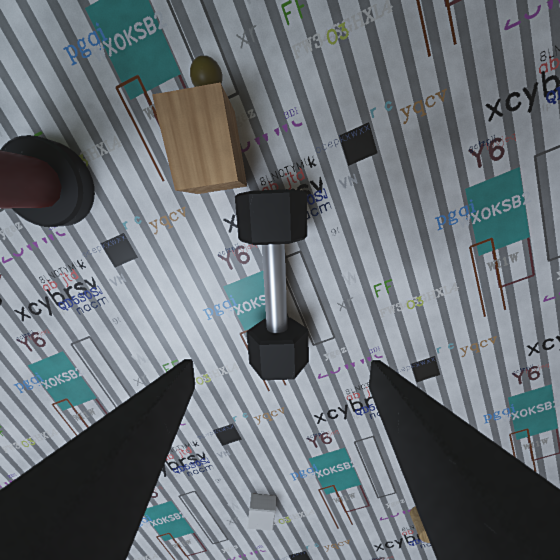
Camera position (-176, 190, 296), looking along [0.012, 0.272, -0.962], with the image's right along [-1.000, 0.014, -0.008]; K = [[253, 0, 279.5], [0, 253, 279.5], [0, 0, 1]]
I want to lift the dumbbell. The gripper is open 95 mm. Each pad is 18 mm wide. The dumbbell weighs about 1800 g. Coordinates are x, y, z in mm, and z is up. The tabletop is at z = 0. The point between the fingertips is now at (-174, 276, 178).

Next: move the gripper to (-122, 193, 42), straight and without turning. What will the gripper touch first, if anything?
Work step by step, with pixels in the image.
Path of the gripper's tip: (281, 373) to (227, 211)
Height above the table: 178 mm to 42 mm
After 144 mm, a finger hits the dumbbell at (287, 233).
Answer: The dumbbell
